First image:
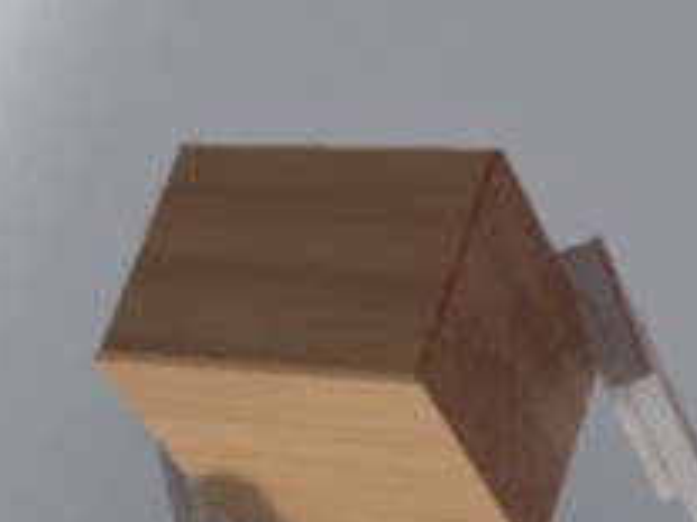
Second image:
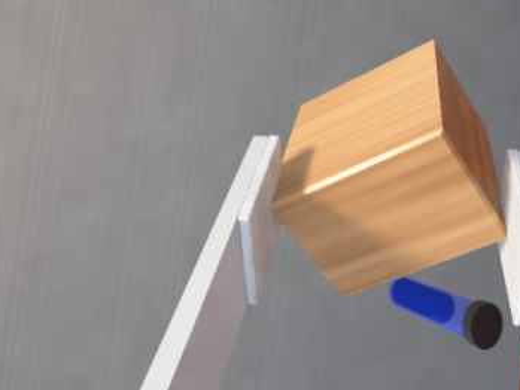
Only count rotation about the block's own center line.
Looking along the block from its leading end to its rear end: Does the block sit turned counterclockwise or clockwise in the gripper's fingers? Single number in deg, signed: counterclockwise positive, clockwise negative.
-32

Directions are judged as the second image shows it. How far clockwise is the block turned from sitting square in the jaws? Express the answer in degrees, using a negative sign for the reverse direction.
-32

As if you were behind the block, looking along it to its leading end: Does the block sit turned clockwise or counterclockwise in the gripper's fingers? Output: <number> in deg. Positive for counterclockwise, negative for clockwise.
32
